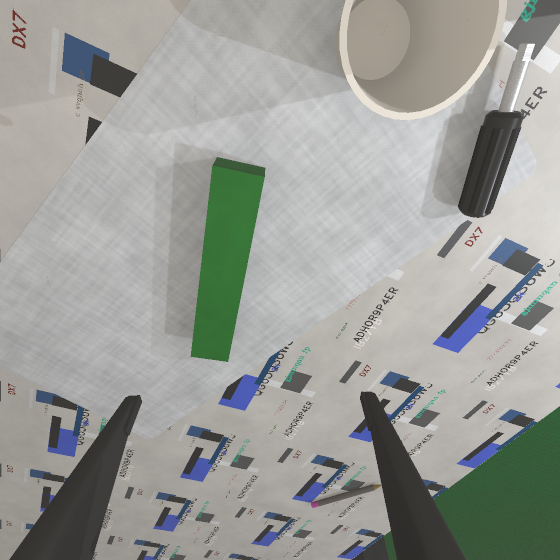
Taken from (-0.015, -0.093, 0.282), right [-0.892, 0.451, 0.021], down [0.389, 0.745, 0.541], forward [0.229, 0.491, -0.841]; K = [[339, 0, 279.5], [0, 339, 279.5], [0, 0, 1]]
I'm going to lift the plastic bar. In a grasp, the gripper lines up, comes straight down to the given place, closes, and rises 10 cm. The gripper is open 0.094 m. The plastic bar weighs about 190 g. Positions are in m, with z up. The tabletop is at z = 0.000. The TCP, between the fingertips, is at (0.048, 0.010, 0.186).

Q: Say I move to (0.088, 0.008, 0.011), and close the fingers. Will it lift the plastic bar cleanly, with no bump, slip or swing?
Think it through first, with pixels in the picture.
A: Open fingertips: (168, 245) and (274, 244)
Their height above the table: 0.011 m
Way in: clear.
The fingers overlap it by 0.016 m from their tips.
Width at the pads: 0.040 m
Once gripped, the pads press on it about 10° from head-on.
Weight: about 190 g
Center of mass: (223, 273), 0.029 m horizontally from the middle of where it's gripped
The pads can hold that.
Answer: Yes

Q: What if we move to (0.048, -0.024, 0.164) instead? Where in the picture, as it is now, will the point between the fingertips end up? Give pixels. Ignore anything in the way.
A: (215, 308)

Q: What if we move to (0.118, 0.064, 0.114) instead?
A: (210, 386)
